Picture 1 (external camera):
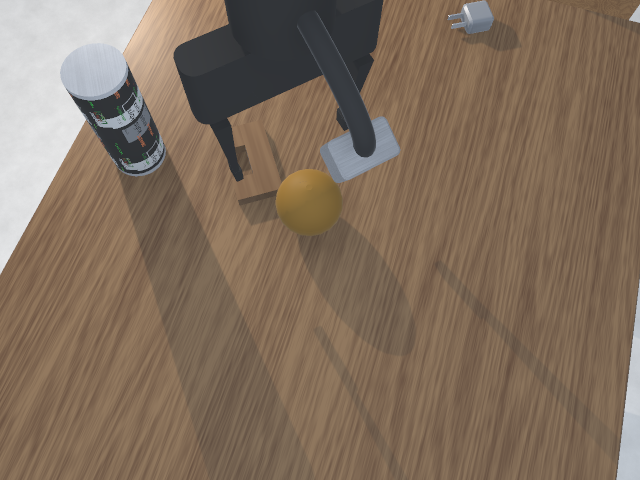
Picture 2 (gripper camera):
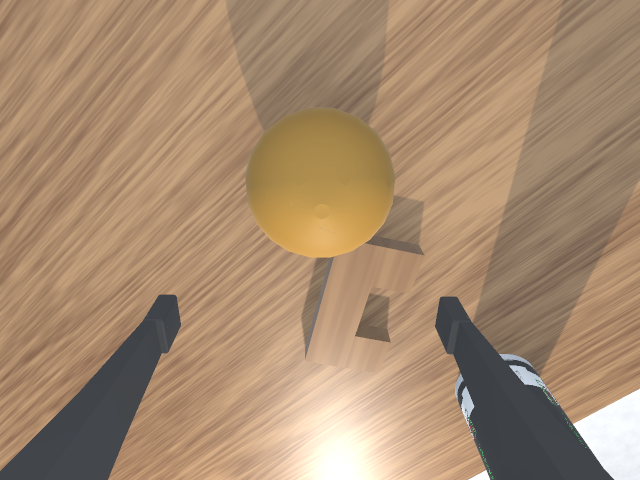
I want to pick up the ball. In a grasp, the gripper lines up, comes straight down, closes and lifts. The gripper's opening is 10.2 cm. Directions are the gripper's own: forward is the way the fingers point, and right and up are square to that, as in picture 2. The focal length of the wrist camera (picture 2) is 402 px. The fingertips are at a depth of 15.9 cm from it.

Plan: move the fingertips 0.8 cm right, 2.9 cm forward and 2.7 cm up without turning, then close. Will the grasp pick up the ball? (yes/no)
yes

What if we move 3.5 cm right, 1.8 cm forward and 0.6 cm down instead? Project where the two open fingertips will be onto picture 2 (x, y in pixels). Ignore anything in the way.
[273, 297] and [501, 298]

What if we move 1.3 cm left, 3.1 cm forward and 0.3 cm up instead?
[169, 264] and [390, 266]

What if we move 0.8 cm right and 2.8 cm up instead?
[190, 248] and [468, 250]

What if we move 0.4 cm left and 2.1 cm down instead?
[175, 352] and [419, 352]
